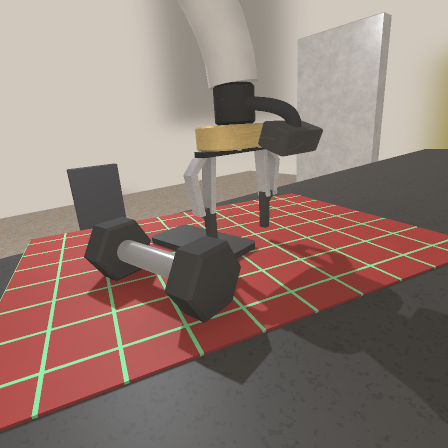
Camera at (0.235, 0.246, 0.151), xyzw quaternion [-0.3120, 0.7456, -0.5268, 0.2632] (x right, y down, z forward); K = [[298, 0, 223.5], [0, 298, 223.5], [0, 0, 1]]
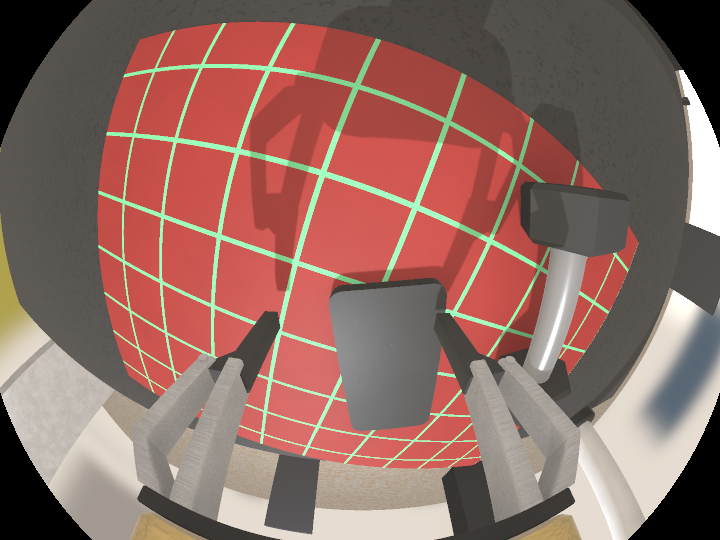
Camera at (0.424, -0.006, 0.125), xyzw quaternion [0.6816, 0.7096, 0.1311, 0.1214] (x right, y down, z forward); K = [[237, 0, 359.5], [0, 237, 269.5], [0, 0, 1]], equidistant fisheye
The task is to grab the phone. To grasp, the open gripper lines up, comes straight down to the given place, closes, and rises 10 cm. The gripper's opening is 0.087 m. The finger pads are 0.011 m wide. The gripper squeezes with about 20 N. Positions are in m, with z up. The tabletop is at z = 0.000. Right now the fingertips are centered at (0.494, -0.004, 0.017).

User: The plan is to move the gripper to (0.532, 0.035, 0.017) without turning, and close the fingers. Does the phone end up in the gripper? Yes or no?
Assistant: No

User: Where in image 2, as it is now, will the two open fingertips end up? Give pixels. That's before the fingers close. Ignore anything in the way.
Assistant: (349, 372) and (476, 364)
